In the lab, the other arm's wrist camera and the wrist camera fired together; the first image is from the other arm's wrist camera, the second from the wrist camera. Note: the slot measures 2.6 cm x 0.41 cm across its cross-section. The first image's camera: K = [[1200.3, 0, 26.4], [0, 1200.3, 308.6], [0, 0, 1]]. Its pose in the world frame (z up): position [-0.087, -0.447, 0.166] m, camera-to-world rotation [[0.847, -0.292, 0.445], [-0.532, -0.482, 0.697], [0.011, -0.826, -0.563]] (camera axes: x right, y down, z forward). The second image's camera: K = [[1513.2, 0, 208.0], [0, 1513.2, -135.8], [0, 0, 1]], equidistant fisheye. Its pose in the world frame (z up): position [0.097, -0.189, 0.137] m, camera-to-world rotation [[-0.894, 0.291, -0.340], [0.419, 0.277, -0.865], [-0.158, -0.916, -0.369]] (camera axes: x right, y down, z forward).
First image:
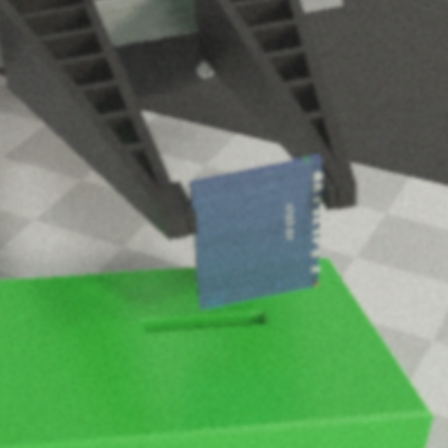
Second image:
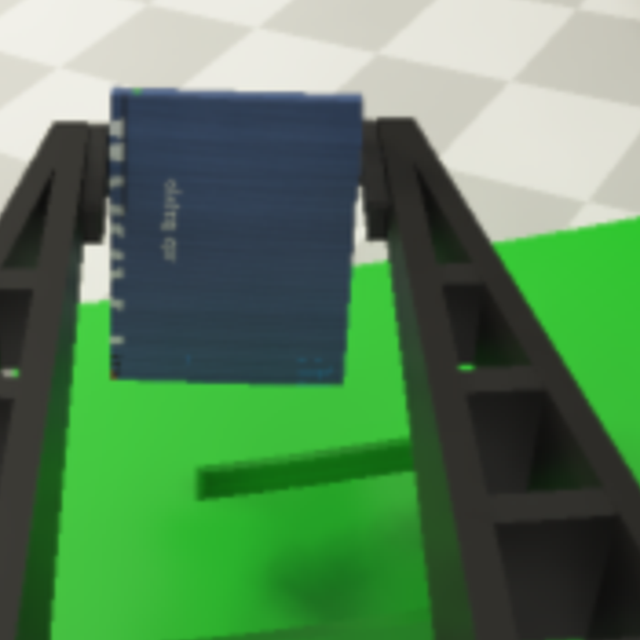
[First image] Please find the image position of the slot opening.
(204, 321)
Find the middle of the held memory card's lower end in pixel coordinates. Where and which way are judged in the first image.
(258, 295)
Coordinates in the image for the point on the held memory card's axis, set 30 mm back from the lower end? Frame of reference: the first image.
(255, 178)
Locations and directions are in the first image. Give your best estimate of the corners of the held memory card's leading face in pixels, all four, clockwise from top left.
(198, 303), (315, 279), (318, 286), (200, 310)
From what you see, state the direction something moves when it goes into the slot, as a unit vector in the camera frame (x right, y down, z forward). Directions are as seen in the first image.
[-0.01, 0.83, 0.56]
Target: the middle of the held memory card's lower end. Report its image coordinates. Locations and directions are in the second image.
(226, 379)
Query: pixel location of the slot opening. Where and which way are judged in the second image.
(325, 466)
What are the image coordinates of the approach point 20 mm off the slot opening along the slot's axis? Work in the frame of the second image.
(302, 322)
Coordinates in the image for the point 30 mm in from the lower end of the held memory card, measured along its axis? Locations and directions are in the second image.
(236, 113)
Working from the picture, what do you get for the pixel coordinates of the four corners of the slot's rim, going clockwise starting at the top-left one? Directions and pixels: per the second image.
(201, 469), (447, 433), (453, 460), (201, 496)
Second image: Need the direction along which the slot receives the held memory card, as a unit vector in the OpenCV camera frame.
[0.16, 0.92, 0.37]
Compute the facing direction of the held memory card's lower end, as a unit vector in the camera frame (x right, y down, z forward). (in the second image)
[-0.03, 0.97, 0.22]
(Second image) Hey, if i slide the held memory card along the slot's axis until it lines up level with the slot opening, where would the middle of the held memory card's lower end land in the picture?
(239, 443)
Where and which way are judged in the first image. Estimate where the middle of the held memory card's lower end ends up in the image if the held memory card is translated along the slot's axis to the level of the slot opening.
(252, 333)
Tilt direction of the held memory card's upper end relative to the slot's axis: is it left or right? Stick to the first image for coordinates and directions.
Left
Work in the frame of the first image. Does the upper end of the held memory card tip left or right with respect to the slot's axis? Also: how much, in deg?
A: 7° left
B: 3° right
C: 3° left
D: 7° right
A
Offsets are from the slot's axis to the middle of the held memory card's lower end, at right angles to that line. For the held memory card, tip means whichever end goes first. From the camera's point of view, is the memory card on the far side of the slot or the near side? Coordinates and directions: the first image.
The near side
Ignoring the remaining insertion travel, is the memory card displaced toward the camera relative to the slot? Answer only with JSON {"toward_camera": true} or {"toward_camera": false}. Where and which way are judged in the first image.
{"toward_camera": true}
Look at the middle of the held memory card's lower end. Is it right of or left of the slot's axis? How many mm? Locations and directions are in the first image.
Right, 10 mm
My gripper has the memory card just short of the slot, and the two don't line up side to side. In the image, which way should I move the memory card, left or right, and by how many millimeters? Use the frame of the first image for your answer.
Left, 10 mm
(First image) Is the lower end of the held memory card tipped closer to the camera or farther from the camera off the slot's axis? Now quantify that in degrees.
Farther, 12°
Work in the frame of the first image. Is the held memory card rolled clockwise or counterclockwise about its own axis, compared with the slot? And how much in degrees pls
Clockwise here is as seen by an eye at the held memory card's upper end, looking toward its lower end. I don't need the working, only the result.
Clockwise, 2°
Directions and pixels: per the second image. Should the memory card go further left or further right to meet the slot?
right
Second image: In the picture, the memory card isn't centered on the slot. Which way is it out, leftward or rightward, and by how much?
Leftward, 8 mm
